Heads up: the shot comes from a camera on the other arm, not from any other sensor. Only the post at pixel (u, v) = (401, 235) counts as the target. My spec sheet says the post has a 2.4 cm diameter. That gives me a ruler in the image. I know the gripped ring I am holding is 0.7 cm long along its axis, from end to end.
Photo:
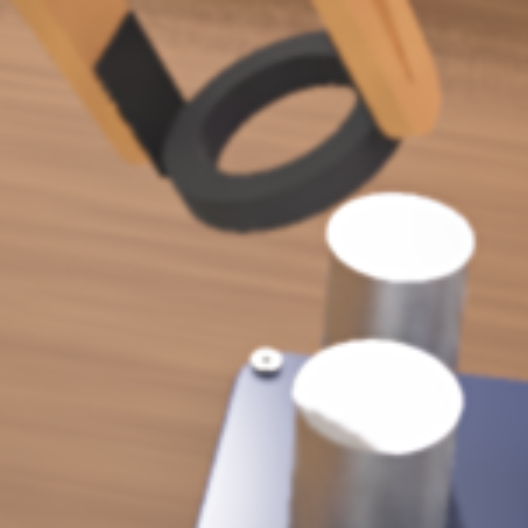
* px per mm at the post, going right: 5.9
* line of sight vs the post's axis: 55°
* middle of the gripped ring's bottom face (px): x=296, y=144
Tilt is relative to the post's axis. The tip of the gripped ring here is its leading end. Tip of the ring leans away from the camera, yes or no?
Yes
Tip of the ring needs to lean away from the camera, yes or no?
No
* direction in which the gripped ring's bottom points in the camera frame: [0.36, 0.76, 0.55]
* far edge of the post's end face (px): x=402, y=196
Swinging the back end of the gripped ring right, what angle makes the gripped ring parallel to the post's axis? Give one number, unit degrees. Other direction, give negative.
26
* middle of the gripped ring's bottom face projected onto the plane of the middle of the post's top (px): x=285, y=317
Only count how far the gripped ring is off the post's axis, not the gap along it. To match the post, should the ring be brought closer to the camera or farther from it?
Farther
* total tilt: 27°
